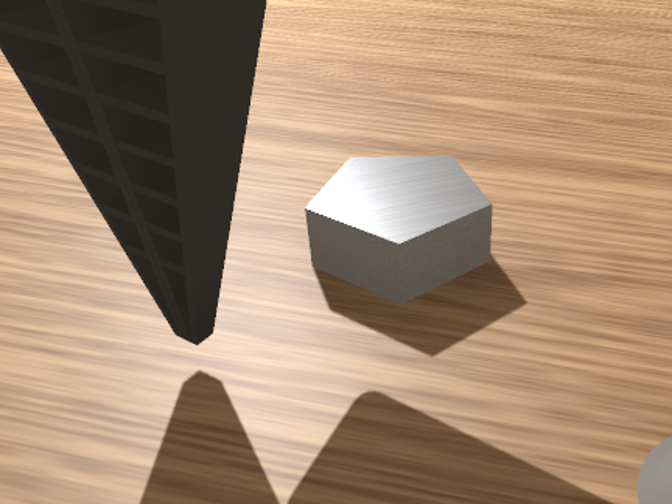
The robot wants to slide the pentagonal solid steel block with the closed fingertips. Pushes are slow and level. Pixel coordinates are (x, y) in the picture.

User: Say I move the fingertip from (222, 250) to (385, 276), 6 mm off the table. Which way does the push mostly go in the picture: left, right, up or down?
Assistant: right

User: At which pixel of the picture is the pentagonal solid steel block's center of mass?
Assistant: (401, 219)

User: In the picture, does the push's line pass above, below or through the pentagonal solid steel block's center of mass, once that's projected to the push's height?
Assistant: Below it

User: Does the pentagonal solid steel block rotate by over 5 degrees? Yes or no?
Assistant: Yes
